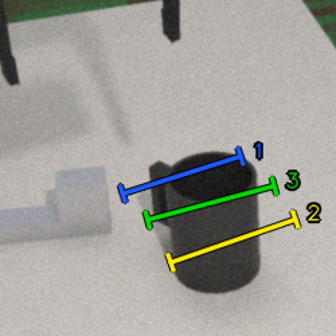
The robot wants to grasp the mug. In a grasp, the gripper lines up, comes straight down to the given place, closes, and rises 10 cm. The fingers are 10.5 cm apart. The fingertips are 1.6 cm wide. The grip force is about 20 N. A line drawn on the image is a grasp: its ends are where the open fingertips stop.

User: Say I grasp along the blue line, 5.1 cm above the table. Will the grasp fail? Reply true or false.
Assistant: false
